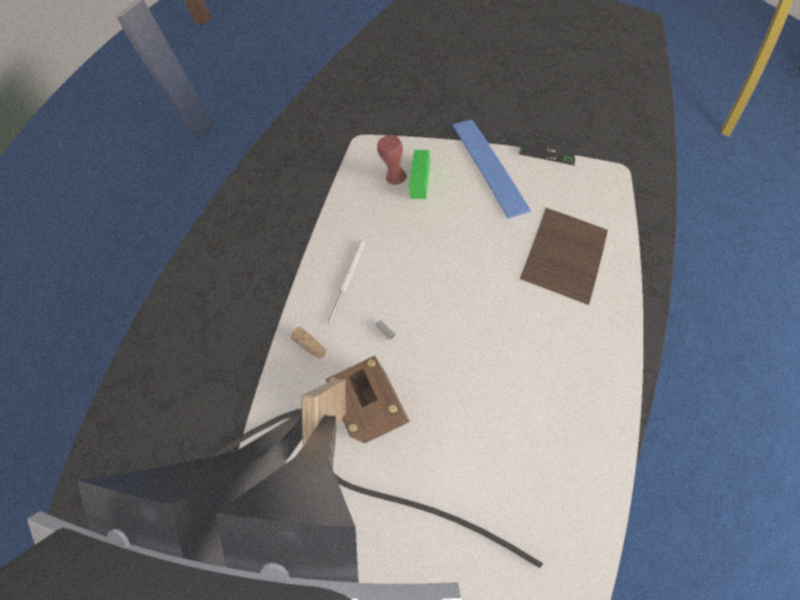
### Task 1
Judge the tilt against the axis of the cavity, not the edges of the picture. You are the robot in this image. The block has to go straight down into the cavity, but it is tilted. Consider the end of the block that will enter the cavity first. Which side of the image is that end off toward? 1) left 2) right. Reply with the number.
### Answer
1
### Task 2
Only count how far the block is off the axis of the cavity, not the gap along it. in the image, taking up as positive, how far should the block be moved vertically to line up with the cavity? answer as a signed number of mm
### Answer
+20 mm
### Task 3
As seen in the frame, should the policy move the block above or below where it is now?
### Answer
Above
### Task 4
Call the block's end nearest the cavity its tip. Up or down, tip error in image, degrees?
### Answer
Up 19°
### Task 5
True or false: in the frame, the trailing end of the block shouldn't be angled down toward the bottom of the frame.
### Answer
True
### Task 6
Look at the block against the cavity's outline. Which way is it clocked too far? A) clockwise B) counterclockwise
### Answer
A
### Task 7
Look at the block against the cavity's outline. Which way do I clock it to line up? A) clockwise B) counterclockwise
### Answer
B
